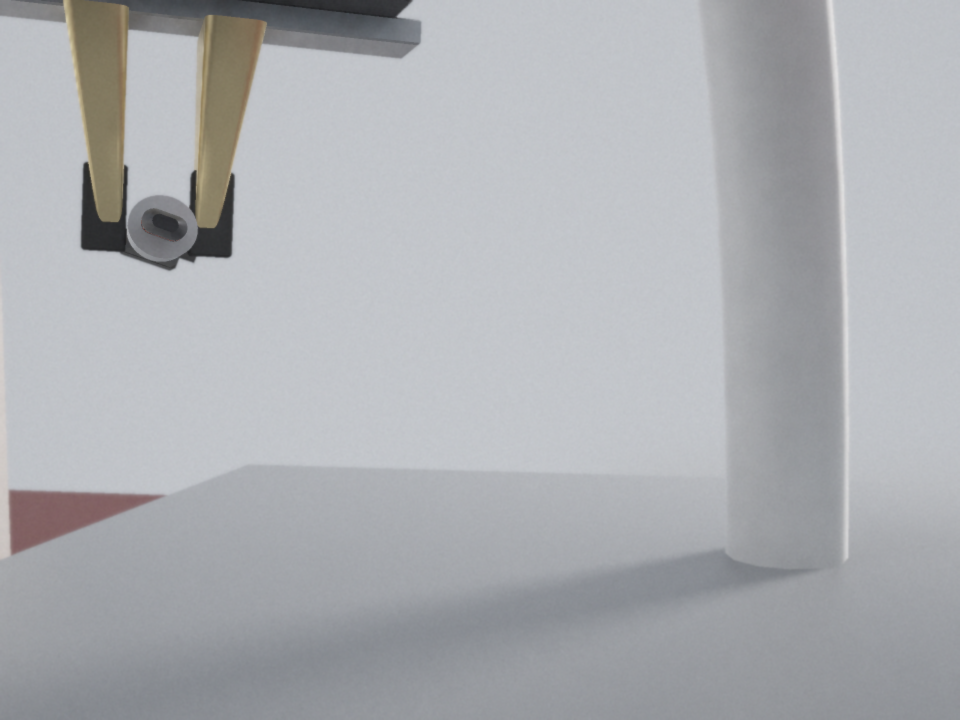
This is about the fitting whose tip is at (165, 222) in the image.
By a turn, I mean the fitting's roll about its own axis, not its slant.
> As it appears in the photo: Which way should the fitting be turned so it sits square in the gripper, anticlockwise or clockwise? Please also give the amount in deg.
Anticlockwise, 17°
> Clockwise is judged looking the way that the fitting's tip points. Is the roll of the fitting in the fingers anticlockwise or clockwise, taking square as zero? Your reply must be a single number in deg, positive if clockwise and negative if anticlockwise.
-17
